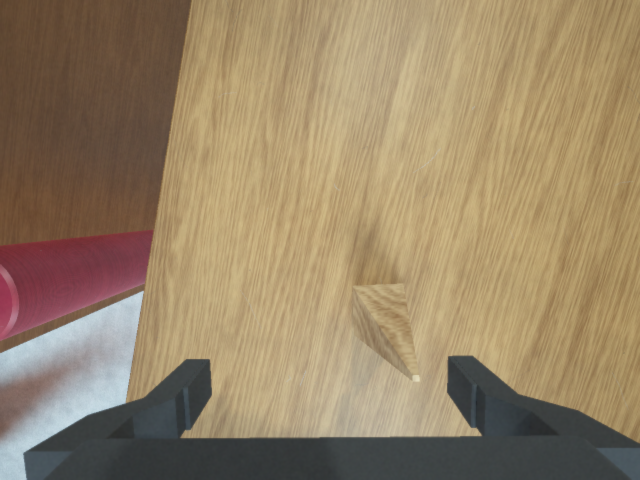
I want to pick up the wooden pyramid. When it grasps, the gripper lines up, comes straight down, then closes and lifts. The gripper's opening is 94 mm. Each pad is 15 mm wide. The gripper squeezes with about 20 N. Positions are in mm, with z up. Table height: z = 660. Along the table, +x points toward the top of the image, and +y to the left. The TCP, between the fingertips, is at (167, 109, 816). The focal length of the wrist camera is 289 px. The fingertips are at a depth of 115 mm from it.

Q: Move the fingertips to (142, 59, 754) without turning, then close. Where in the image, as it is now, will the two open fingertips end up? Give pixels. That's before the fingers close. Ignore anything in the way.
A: (331, 359) and (484, 357)

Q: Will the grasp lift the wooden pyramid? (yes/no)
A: yes
